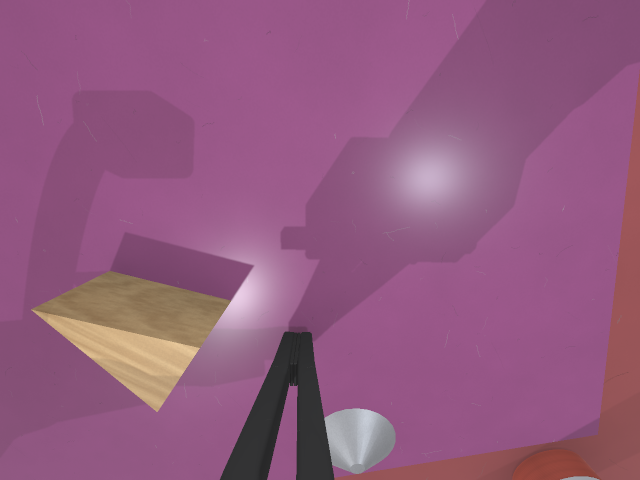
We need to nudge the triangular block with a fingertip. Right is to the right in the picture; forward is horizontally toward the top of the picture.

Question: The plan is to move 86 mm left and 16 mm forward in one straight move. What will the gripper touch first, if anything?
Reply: The triangular block

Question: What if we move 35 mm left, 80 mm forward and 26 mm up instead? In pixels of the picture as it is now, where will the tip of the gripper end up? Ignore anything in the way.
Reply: (185, 204)

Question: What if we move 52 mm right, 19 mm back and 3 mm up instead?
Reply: (390, 373)
